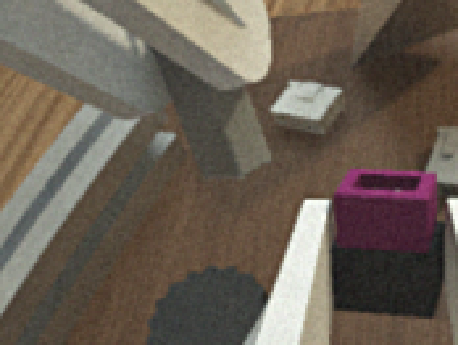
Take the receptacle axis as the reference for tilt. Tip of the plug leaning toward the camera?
Yes
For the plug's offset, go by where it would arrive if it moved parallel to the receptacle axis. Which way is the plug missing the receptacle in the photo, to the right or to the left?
It's missing it to the left.
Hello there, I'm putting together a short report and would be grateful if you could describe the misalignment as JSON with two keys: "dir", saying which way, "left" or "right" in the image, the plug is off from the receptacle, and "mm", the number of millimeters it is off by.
{"dir": "left", "mm": 24.9}
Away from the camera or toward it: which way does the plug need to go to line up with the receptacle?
away
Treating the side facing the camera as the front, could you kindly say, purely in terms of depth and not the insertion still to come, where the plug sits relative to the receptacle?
In front of it
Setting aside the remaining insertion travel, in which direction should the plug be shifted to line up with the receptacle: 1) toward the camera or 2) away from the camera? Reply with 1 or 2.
2
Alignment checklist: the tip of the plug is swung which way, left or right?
right
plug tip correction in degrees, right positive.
-14
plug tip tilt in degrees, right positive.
14
